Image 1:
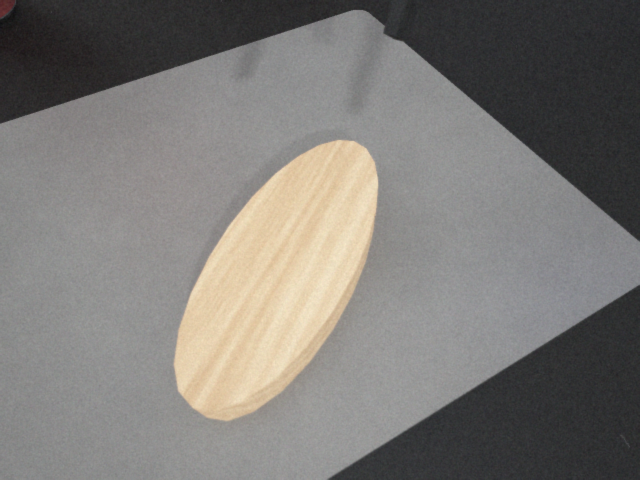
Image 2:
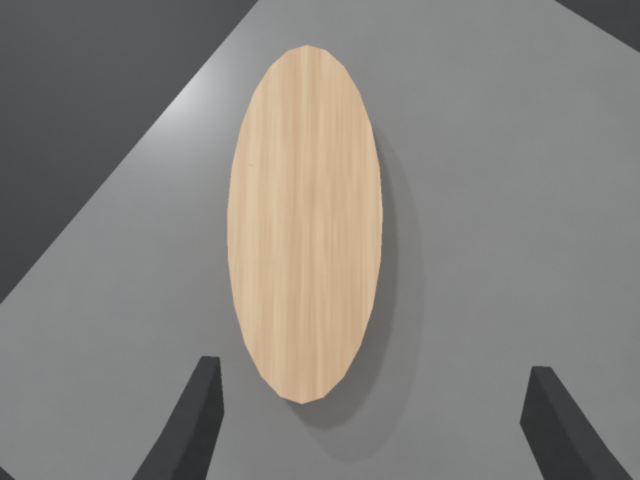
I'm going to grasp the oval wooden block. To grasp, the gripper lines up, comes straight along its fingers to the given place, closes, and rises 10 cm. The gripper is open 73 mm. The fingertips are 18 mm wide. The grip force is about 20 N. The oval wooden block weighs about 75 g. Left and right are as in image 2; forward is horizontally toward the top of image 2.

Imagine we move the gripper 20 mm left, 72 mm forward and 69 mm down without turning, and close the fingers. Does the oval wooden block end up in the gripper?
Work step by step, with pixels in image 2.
Open fingertips: (213, 183) and (397, 187)
Their height above the table: 15 mm
Way in: clear.
The fingers overlap it by 11 mm from their tips.
Width at the pads: 59 mm
Once gripped, the pads press on it head-on.
Weight: about 75 g
Center of mass: (305, 218)
The pads can hold that.
Answer: Yes.

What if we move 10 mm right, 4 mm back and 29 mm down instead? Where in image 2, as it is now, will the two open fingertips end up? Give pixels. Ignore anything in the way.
(276, 391) and (526, 399)

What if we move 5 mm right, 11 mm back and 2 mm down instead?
(243, 431) and (547, 442)

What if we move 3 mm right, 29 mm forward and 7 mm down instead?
(243, 272) and (520, 279)

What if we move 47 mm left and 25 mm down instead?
(78, 378) and (328, 386)

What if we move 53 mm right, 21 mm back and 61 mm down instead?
(407, 434) and (620, 442)

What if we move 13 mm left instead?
(168, 386) and (469, 395)

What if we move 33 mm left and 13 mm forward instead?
(93, 334) and (387, 342)
